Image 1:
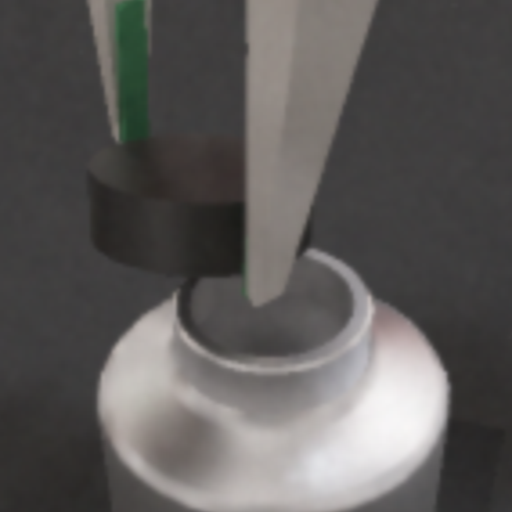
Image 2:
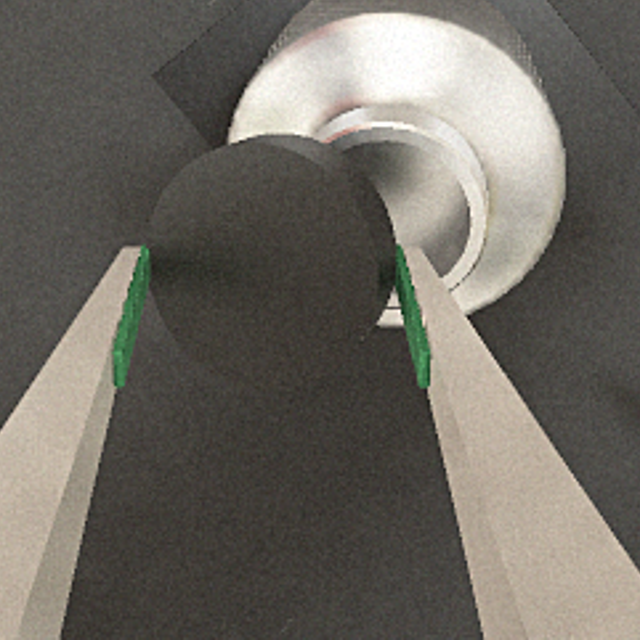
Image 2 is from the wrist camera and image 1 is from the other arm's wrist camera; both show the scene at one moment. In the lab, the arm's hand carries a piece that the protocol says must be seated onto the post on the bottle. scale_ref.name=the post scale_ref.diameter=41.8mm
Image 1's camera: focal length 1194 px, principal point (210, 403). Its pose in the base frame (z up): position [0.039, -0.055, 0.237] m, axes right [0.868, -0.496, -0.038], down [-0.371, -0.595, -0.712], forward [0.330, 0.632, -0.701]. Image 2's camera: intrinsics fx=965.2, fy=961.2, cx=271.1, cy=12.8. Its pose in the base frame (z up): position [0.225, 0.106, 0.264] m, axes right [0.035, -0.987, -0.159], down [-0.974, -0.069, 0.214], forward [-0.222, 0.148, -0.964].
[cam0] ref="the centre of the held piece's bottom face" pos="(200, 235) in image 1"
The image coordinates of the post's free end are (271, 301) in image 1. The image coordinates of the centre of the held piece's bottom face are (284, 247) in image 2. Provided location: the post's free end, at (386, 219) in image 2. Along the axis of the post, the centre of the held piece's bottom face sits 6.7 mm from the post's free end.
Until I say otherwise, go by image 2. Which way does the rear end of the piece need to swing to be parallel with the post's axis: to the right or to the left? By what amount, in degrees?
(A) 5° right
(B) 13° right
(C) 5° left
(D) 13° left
B
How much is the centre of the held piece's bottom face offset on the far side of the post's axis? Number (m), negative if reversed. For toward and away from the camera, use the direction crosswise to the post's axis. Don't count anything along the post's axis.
0.0083
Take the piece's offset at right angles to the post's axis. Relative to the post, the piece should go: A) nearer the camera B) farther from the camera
A
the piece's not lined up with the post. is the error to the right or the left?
to the left
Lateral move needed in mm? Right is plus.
19.0 mm
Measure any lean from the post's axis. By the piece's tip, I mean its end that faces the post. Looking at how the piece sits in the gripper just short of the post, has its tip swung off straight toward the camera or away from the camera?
Its tip has swung 9° away from the camera.
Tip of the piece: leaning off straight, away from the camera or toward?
Away
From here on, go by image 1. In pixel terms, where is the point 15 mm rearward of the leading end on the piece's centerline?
(202, 167)
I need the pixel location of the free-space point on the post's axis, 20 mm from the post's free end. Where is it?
(271, 223)
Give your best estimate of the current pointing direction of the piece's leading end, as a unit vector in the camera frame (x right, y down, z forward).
[-0.03, 0.88, 0.48]
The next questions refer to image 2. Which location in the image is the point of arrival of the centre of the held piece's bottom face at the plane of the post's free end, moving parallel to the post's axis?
(288, 233)
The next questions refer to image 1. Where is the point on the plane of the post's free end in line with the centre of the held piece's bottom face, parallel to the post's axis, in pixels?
(201, 260)
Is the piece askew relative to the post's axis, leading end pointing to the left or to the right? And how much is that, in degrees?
Left, 4°
